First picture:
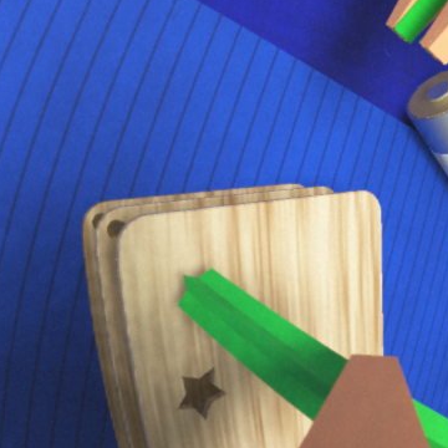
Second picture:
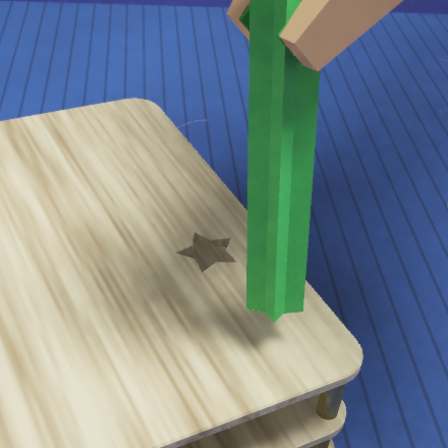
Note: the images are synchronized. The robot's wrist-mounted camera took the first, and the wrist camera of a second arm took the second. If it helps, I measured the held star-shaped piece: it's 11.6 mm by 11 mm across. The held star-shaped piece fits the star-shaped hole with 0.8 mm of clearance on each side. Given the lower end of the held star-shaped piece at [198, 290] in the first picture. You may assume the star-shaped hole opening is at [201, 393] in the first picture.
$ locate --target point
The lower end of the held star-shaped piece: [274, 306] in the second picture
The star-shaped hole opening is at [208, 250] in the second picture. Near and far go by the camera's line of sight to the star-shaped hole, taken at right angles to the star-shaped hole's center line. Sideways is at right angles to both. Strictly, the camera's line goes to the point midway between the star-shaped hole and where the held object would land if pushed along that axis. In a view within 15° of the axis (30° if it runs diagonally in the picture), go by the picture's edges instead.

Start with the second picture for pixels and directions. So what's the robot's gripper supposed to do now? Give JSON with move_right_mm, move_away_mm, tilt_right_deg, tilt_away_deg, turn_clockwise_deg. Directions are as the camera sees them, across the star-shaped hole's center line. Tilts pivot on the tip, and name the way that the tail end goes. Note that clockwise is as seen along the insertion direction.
{"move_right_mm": -15.9, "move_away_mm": 24.6, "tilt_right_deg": 5, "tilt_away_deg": -7, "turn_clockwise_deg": 4}

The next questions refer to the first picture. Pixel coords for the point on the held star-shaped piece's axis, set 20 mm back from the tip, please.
[244, 327]

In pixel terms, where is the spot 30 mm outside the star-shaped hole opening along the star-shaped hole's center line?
[266, 444]

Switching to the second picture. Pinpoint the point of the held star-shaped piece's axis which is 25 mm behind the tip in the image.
[279, 197]

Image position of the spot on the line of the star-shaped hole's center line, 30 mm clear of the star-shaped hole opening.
[214, 139]

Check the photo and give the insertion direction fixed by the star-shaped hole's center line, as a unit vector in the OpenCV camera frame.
[-0.06, 0.72, 0.70]

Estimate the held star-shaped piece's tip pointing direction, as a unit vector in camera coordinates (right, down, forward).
[0.01, 0.80, 0.59]

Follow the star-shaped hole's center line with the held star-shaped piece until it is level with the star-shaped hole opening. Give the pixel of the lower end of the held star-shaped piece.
[270, 331]

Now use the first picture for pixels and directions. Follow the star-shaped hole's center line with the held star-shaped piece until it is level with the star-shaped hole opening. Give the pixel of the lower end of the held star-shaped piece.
[185, 283]

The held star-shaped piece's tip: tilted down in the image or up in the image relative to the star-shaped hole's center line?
up

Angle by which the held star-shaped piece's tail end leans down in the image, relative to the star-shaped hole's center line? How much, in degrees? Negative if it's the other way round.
+6
